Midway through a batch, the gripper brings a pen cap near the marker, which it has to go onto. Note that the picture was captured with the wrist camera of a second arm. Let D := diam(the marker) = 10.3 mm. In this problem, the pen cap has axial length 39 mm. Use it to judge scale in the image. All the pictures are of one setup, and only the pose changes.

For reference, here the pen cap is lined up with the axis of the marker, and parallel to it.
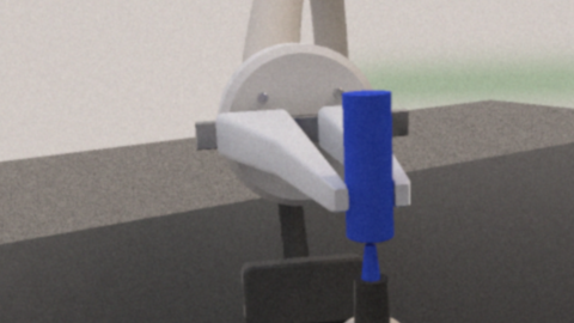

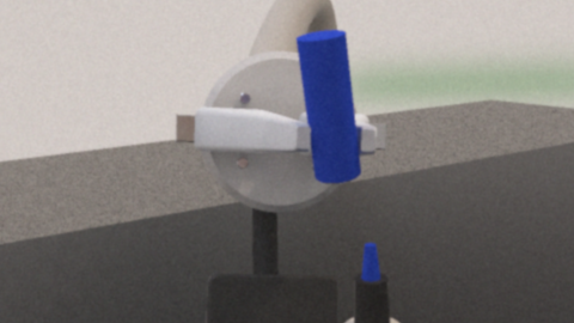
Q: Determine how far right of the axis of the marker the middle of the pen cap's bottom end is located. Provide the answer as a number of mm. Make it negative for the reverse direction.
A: -8
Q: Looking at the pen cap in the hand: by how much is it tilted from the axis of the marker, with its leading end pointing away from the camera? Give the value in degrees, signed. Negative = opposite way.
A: 9.3
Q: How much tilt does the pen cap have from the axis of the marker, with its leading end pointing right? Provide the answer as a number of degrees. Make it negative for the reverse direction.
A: 4.5
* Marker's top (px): (370, 244)
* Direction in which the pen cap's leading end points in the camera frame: [0.14, 0.93, 0.34]

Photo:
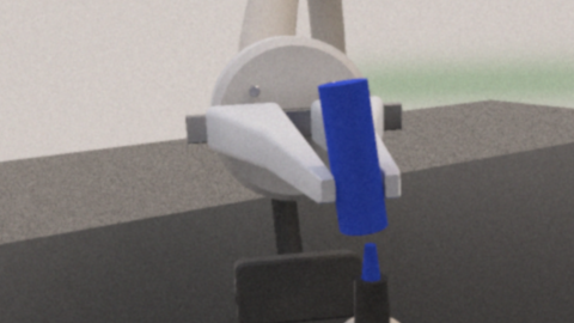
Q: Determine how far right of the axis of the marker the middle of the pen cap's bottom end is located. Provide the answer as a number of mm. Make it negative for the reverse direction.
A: -2
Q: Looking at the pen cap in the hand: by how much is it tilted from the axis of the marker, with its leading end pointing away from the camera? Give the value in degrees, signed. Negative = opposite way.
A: 0.0
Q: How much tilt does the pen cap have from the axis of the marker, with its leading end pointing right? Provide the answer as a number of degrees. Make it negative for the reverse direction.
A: 6.5
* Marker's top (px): (370, 244)
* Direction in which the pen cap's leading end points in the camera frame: [0.16, 0.97, 0.18]

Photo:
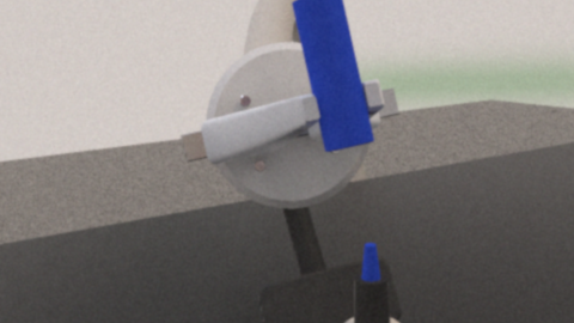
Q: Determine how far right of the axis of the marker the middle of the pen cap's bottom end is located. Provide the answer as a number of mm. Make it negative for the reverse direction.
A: -5
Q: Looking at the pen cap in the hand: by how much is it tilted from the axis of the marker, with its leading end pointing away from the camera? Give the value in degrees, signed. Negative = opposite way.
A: -8.7
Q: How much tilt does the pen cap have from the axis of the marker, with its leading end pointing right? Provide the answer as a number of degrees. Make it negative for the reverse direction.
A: 11.0
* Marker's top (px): (370, 244)
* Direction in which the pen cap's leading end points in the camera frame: [0.22, 0.98, 0.02]

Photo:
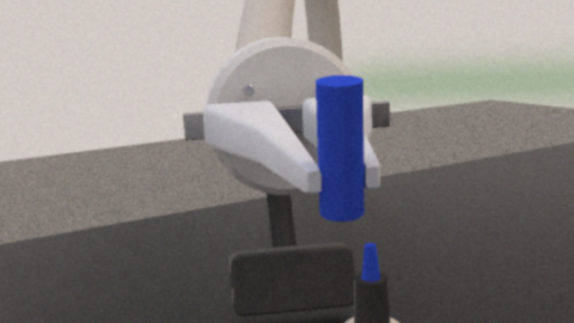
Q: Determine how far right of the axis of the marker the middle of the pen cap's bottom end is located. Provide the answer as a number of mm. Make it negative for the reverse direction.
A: -8
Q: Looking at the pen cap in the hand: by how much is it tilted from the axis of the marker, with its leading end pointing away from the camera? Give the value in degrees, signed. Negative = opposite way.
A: 8.7
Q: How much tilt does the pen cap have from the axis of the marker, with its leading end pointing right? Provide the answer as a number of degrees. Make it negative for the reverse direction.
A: -0.8
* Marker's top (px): (370, 244)
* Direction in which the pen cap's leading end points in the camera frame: [0.05, 0.94, 0.34]

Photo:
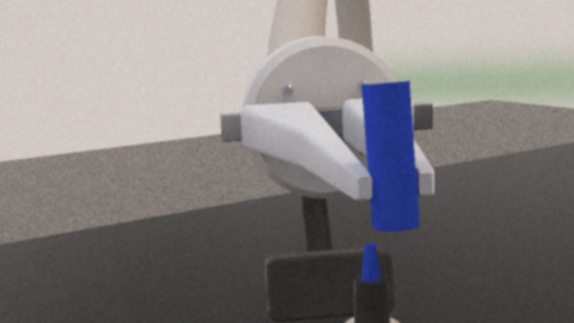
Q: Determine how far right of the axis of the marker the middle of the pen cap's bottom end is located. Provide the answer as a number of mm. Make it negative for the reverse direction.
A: 7
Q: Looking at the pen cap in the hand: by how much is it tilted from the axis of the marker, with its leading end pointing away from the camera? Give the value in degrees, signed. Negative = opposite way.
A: -4.8
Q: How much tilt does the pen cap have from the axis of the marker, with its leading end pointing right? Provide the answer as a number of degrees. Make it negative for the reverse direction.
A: 3.0
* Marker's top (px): (370, 244)
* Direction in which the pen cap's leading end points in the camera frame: [0.09, 0.99, 0.10]
